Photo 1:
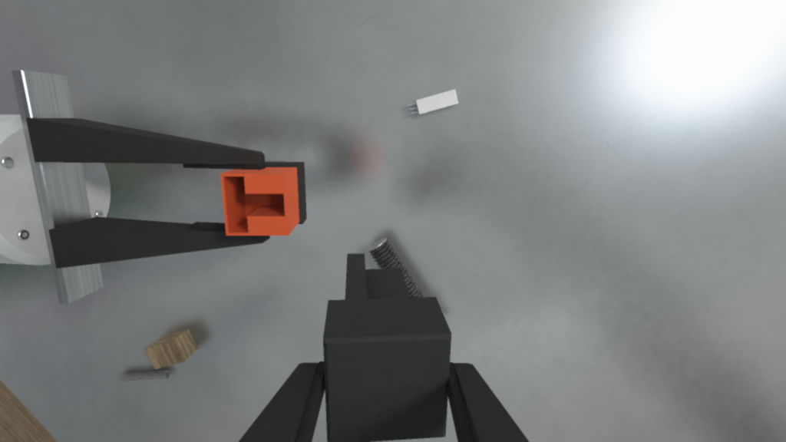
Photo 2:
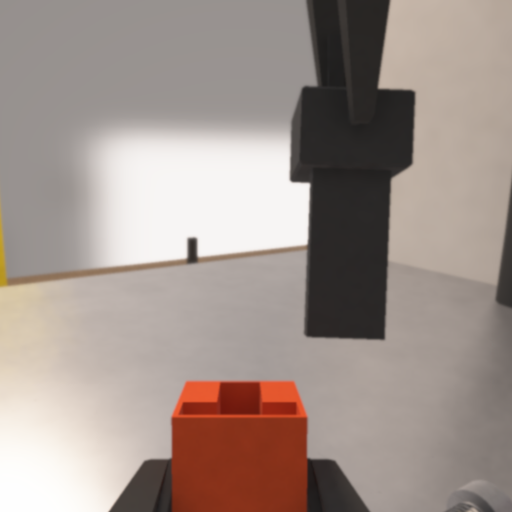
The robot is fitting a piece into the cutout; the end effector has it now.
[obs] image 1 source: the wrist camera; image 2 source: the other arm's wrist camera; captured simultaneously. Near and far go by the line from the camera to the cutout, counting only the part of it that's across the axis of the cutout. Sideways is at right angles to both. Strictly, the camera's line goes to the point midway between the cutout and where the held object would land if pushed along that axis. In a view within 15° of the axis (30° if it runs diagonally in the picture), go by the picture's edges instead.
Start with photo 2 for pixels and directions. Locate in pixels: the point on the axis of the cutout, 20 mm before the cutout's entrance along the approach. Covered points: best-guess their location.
(239, 310)
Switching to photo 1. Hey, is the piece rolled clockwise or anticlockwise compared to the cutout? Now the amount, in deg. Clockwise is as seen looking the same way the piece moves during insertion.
0 degrees
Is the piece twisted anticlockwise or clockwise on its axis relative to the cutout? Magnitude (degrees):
0 degrees
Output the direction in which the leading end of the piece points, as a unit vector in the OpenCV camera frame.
[-0.09, -0.27, 0.96]
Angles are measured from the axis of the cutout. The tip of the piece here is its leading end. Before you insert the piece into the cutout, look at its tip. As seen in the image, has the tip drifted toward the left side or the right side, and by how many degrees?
The left side, 4 degrees
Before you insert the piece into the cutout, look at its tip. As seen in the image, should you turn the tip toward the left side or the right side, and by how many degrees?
The right side, 4 degrees
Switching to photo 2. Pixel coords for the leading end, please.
(338, 334)
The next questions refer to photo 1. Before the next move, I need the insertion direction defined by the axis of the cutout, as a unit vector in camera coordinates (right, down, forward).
[-0.04, -0.24, 0.97]
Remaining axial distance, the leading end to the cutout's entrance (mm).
5.4 mm
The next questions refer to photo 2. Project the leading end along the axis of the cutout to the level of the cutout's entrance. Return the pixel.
(338, 349)
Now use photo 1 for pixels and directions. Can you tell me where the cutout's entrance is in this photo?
(255, 205)
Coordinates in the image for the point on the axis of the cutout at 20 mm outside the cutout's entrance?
(240, 215)
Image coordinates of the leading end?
(374, 278)
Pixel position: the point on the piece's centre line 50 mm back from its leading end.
(381, 339)
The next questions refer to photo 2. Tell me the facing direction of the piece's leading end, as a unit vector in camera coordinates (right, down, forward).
[-0.04, 1.00, 0.01]
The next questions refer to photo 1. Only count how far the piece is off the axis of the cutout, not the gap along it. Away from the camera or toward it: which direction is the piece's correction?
Toward the camera.
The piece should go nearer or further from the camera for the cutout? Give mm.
Nearer, 4.3 mm.
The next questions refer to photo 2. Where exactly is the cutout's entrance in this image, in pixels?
(239, 396)
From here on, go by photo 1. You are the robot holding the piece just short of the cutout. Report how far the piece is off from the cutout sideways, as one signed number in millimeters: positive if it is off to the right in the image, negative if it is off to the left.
+61.7 mm
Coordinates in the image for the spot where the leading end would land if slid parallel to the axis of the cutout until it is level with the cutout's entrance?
(374, 273)
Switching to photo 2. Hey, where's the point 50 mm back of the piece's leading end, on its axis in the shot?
(344, 183)
